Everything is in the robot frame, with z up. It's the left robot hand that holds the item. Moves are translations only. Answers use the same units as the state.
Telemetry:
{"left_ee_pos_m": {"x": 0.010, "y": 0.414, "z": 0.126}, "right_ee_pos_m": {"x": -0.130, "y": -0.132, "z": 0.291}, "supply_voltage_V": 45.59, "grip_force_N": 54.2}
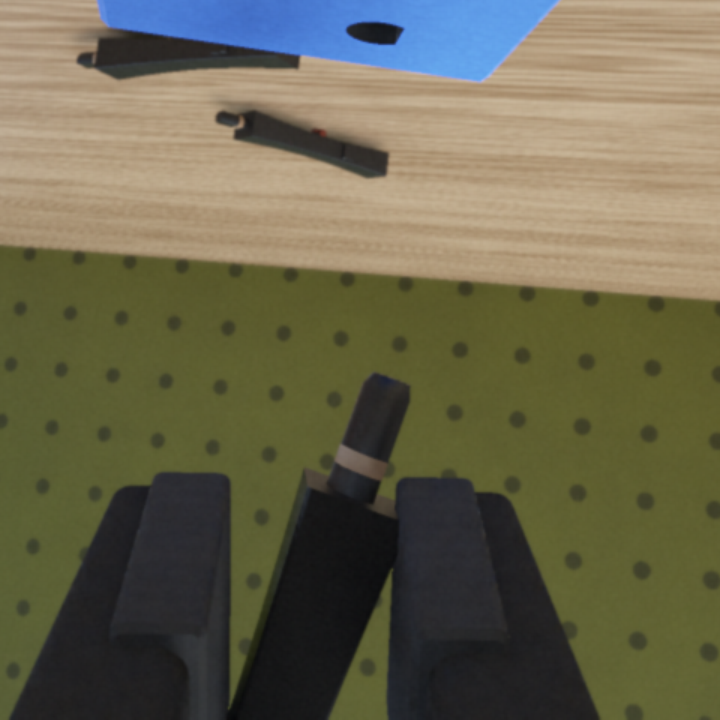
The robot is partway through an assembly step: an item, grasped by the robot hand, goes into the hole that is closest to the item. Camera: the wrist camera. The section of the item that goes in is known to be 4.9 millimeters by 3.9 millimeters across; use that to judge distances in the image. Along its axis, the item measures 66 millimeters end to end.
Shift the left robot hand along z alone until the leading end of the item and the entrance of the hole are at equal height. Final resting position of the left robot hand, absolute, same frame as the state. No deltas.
{"x": 0.010, "y": 0.414, "z": 0.098}
